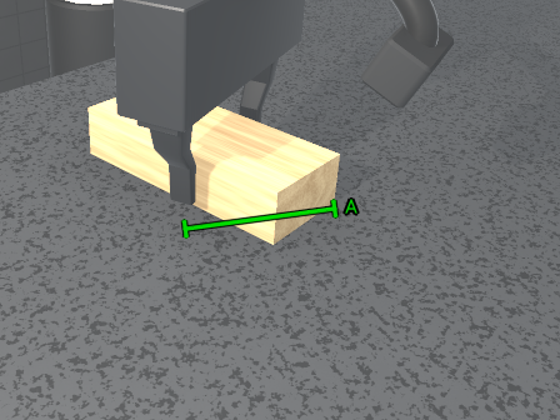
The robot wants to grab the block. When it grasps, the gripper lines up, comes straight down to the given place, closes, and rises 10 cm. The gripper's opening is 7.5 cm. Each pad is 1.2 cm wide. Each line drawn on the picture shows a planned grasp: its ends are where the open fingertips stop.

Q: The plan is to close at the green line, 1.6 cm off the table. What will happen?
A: It slips out as the fingers close.
